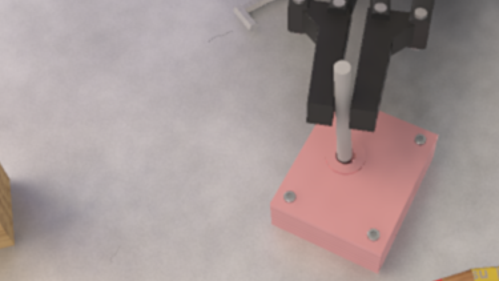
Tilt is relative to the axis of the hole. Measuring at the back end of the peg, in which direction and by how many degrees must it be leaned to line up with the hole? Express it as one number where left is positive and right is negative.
-2°
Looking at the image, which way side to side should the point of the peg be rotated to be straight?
Left
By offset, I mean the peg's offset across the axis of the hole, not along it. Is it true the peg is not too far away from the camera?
Yes
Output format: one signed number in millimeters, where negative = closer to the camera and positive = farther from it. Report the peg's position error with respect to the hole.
-2.7
